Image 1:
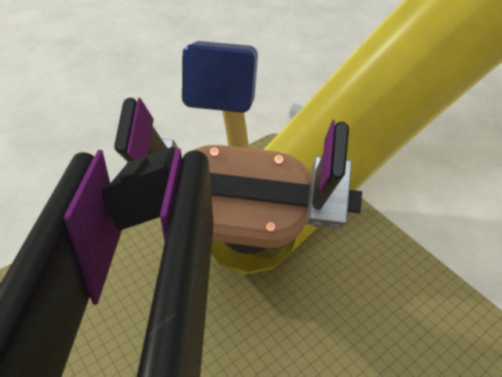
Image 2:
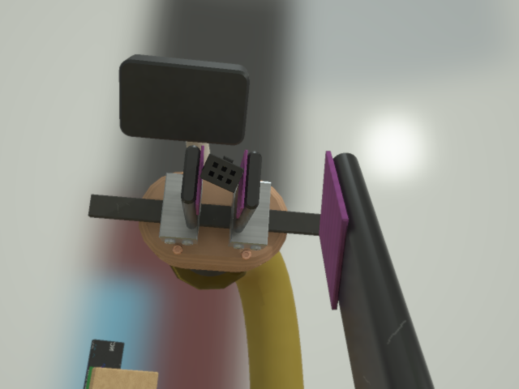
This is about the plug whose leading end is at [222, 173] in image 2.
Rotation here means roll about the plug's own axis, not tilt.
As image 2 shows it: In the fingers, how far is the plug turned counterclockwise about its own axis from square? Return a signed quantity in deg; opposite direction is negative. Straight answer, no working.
-19.2

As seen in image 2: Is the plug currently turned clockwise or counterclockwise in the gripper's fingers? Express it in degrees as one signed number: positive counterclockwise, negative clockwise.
-19.2

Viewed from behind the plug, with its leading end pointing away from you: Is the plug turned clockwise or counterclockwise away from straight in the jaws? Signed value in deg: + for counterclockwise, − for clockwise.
19.2

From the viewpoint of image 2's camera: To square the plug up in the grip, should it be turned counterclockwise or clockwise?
counterclockwise
